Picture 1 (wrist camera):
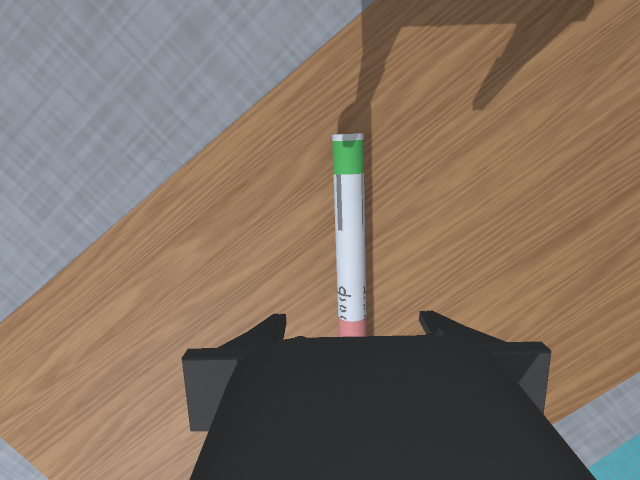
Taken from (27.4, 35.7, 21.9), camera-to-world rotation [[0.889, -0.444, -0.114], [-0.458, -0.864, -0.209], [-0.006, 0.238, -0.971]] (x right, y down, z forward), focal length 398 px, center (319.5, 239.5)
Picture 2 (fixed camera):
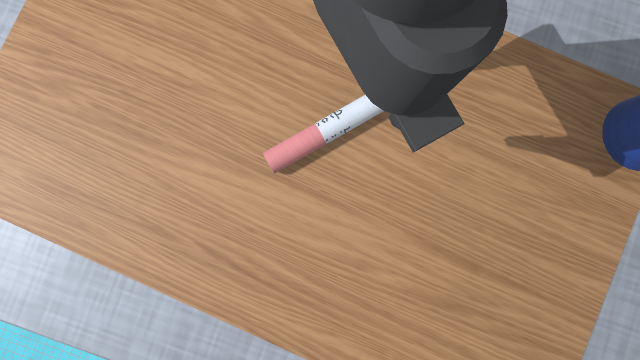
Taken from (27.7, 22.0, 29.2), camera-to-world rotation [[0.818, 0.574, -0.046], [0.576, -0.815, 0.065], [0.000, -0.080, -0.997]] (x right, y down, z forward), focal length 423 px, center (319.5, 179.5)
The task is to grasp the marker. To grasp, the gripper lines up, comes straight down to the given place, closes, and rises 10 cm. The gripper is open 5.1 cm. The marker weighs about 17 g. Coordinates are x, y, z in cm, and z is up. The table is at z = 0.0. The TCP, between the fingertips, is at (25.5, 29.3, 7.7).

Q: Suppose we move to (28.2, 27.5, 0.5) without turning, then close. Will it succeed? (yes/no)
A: no

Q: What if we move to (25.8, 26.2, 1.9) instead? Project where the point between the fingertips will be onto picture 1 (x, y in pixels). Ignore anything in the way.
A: (375, 317)

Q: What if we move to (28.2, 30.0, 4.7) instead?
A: (395, 251)
